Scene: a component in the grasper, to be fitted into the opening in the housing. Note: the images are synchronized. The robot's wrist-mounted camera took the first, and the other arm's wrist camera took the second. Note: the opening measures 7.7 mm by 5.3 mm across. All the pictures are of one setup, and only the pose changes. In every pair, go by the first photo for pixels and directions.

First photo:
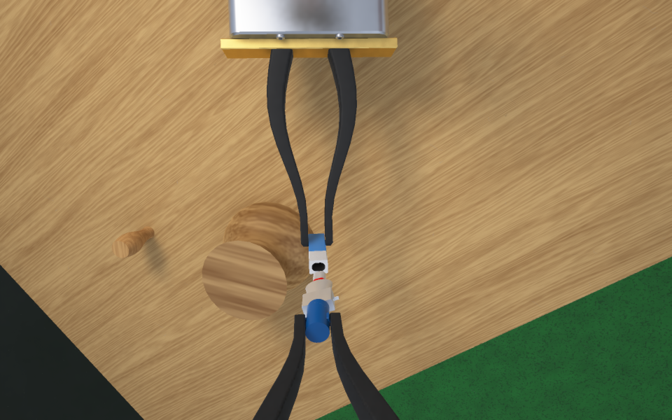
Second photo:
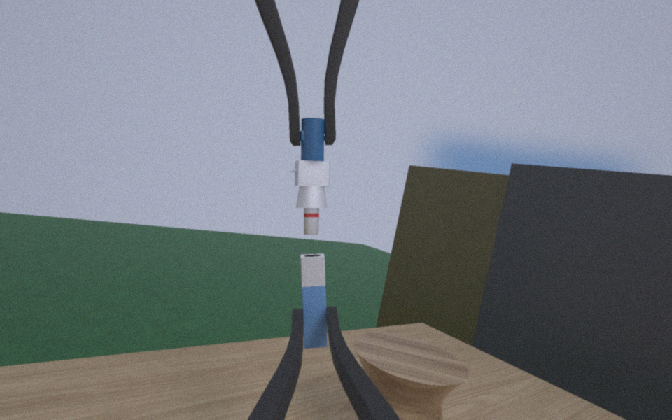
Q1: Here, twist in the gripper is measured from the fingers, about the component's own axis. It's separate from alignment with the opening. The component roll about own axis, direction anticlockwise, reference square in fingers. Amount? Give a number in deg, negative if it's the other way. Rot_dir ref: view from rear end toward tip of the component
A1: 15

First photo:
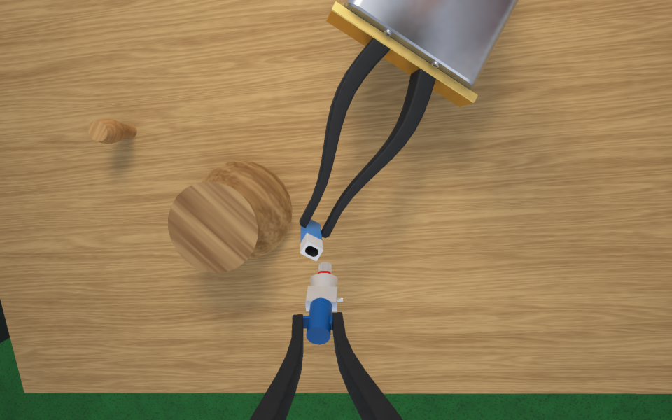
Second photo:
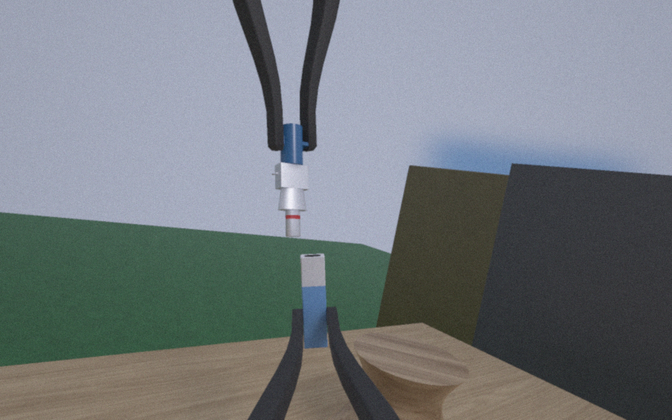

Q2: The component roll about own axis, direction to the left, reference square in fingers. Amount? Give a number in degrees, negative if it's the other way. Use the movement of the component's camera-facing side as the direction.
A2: 1

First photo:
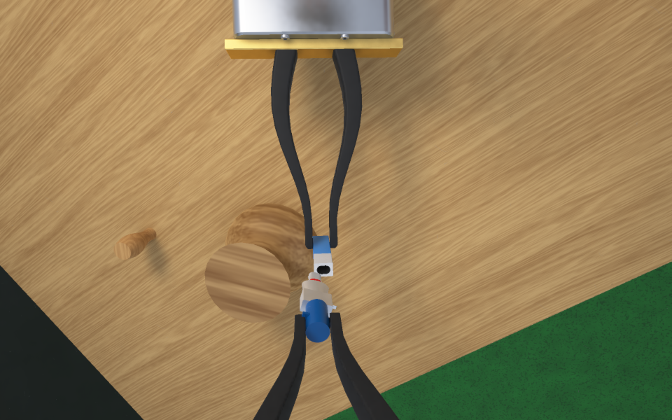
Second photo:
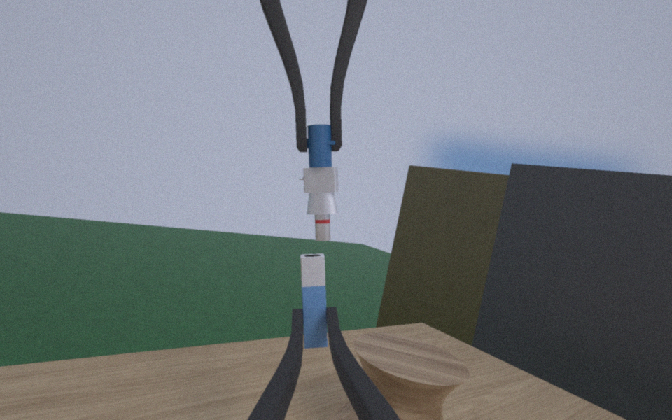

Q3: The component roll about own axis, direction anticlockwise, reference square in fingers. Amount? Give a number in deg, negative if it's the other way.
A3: -17

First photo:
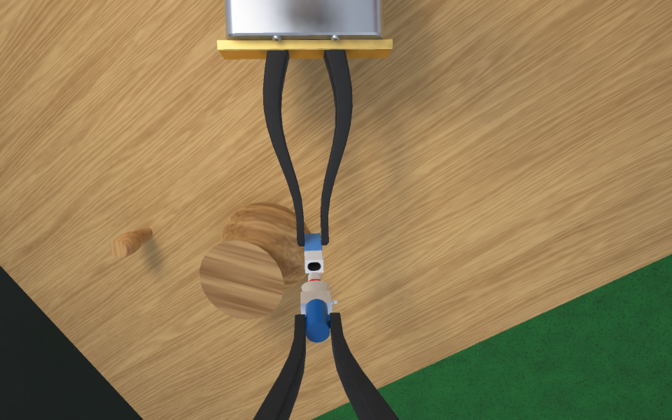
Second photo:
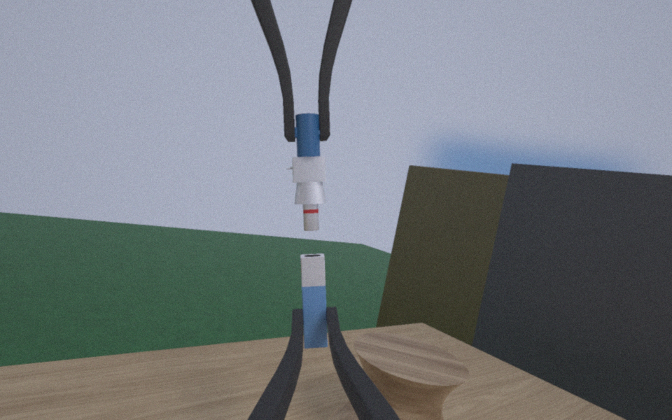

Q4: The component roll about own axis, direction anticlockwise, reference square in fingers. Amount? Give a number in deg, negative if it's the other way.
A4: 0

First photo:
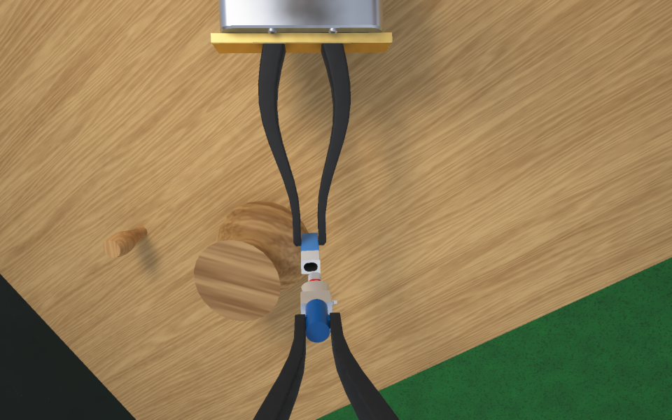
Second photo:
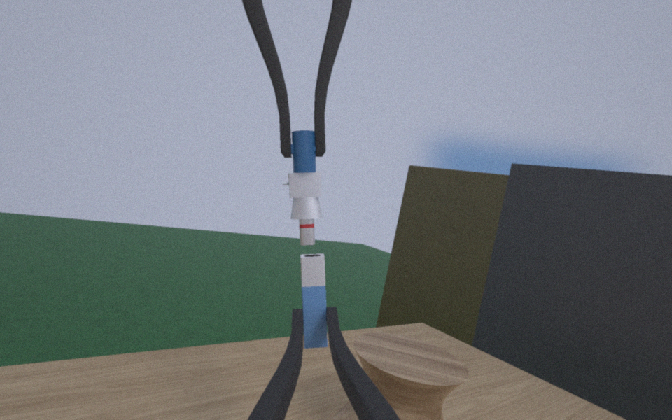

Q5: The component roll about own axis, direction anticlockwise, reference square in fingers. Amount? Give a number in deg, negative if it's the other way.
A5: 0
